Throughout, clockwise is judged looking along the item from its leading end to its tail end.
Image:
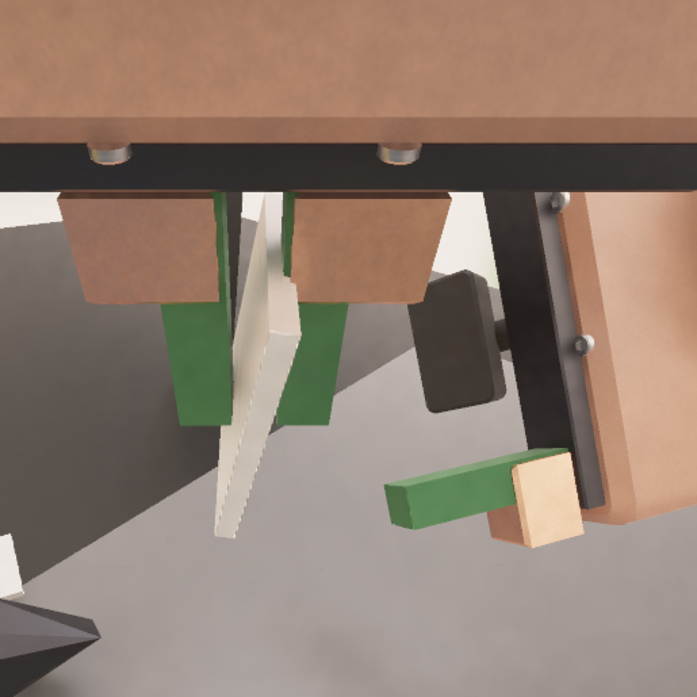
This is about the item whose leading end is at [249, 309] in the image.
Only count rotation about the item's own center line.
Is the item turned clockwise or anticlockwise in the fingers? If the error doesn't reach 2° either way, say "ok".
Anticlockwise
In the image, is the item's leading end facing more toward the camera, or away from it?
Away
